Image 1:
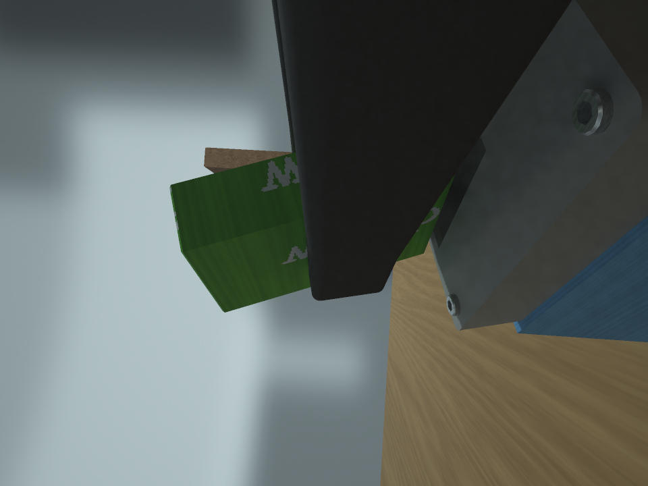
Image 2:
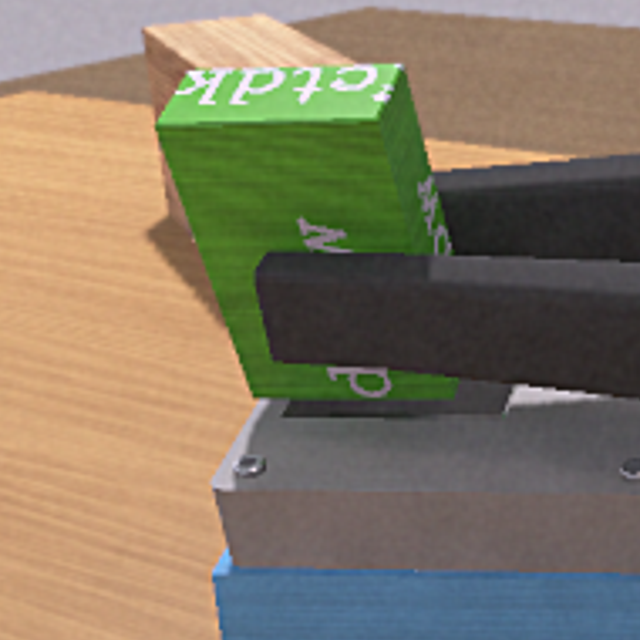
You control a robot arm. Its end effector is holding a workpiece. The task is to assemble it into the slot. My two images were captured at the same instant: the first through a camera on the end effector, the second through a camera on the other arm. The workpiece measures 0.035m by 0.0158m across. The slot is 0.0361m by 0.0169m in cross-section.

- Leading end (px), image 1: (425, 193)
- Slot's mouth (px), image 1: (446, 173)
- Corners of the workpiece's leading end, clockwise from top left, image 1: (425, 121), (454, 175), (424, 251), (403, 205)
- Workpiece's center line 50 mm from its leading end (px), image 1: (221, 250)
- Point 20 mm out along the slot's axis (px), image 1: (360, 184)
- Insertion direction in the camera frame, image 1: [0.99, -0.13, 0.07]
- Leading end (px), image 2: (365, 370)
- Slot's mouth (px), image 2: (406, 387)
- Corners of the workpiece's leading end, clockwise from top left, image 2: (282, 343), (472, 341), (452, 398), (256, 399)
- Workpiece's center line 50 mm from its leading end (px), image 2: (288, 122)
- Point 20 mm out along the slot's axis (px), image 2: (387, 285)
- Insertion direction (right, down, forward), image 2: [0.05, 0.84, 0.54]
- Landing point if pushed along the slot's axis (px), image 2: (369, 389)
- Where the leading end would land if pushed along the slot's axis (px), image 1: (440, 191)
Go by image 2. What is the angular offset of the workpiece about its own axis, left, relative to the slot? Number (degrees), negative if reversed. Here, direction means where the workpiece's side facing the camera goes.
1
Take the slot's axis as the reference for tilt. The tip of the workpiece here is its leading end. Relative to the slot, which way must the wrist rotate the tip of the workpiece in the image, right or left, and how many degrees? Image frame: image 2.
Left, 4 degrees
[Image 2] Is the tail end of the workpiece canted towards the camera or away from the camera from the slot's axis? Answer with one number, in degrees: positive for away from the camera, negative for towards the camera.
-7
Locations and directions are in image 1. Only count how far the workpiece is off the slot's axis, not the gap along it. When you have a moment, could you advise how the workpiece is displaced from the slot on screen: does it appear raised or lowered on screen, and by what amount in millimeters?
Lowered, 4.1 mm
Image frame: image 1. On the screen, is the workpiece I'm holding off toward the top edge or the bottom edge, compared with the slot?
bottom
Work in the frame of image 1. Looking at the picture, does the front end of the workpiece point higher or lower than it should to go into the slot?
higher
